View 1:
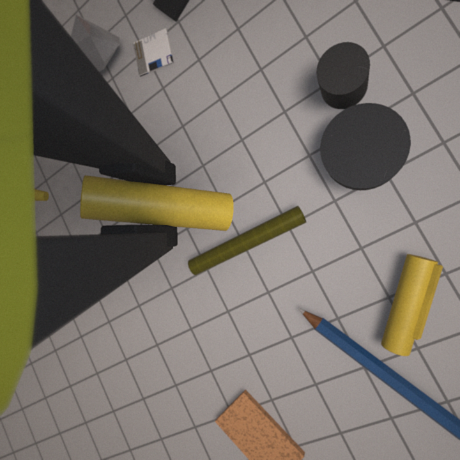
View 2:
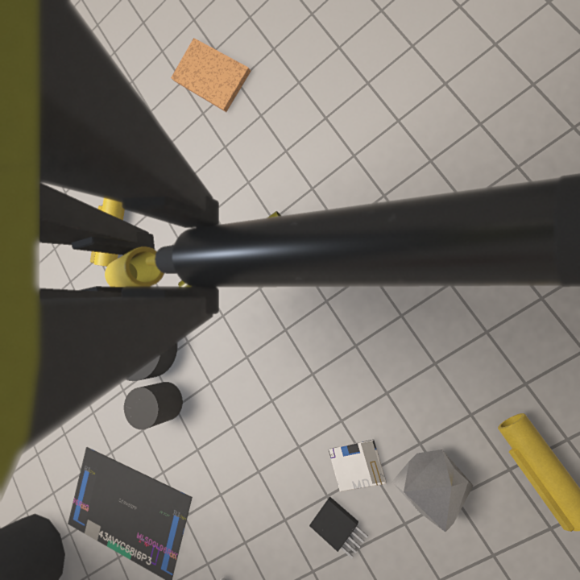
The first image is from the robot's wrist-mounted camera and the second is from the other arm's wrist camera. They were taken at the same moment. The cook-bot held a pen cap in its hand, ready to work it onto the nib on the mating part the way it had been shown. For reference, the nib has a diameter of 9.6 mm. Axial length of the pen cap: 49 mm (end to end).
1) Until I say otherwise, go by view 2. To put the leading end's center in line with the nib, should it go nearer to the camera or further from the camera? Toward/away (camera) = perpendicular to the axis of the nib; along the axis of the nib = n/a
nearer

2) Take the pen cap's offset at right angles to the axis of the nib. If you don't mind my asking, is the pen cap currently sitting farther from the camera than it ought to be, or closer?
farther

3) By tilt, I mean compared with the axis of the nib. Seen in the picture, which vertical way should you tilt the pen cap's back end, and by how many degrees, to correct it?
Up, 3.7°

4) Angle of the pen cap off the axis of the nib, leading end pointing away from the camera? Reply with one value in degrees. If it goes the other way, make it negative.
-21.1

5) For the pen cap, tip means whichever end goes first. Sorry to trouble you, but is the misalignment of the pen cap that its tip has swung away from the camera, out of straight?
No
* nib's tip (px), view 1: [46, 196]
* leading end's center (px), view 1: [82, 196]
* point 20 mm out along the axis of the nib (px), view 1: [110, 204]
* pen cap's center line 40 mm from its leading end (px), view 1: [203, 209]
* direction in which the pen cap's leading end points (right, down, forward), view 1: [-0.94, -0.08, -0.34]
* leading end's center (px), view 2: [145, 266]
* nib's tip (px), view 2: [149, 261]
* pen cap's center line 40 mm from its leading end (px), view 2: [125, 273]
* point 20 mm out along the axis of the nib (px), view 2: [116, 263]
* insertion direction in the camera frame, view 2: [0.79, 0.00, -0.62]
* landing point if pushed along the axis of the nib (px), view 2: [161, 265]
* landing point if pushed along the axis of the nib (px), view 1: [54, 193]

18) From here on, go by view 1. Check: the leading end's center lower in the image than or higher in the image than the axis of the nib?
higher
